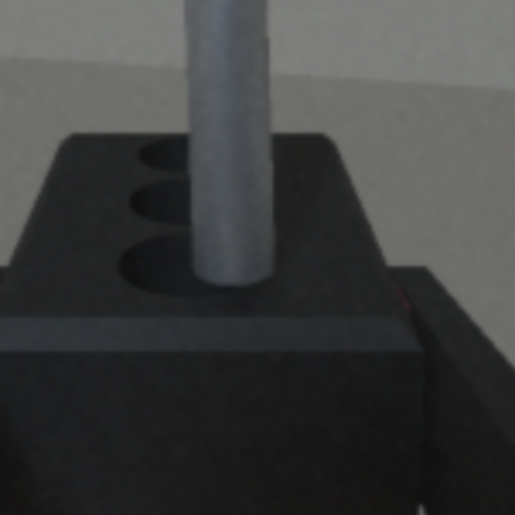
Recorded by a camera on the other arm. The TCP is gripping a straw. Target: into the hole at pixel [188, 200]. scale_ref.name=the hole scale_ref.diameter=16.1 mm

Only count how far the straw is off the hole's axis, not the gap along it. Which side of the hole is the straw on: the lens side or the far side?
the lens side

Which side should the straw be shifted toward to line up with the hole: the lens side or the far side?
the far side

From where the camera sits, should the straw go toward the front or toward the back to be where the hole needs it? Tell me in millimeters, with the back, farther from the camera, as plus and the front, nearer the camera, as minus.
+22.3 mm

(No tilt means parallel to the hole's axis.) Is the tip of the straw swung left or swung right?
It's swung right.

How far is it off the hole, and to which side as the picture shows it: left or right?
5.5 mm to the right

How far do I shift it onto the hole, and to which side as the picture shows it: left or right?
5.5 mm to the left
